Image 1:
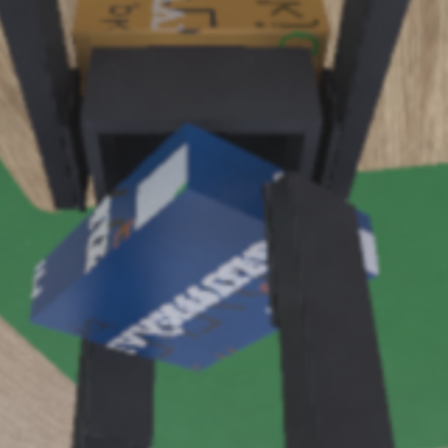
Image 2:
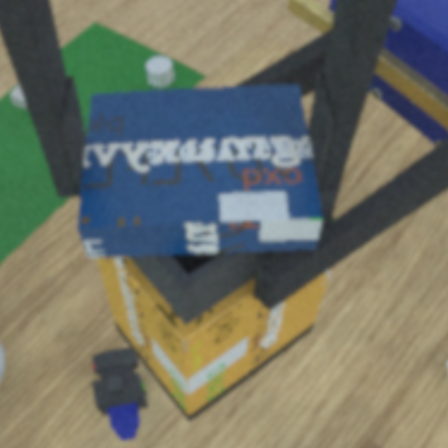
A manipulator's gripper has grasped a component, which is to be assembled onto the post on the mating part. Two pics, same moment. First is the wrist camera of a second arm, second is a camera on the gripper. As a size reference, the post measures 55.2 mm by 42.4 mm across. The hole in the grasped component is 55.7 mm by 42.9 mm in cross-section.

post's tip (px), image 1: [200, 214]
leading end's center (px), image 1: [193, 240]
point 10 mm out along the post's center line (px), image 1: [200, 254]
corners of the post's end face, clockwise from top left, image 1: [80, 120], [322, 121], [289, 285], [110, 285]
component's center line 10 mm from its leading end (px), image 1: [193, 282]
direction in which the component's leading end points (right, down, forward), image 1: [0.00, -0.88, 0.47]
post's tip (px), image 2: [217, 183]
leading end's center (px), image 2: [199, 183]
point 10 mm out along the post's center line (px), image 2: [218, 159]
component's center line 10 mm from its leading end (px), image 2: [197, 159]
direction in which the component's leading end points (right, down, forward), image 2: [0.06, 0.51, 0.86]
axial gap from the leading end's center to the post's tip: 3 mm
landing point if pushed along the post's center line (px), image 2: [199, 189]
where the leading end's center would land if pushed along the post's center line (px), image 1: [193, 229]

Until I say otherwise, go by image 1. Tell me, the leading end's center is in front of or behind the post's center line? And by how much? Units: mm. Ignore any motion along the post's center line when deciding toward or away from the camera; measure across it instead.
behind, 5 mm

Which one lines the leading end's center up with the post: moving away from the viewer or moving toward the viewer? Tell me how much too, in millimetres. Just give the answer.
toward, 5 mm

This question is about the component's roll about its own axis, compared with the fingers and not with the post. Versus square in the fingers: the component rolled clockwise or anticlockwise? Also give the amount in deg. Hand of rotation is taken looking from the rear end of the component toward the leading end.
0°

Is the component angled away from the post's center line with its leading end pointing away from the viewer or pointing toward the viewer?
toward

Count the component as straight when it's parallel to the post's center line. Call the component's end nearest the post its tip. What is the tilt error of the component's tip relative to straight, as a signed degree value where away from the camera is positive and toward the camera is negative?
-2°

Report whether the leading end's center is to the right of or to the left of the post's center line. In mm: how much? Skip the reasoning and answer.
left, 1 mm

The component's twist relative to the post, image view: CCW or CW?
CW

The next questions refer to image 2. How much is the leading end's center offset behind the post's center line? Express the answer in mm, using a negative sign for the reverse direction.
-2

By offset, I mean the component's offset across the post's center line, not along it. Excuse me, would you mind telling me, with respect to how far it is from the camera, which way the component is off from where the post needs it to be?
Too near the camera
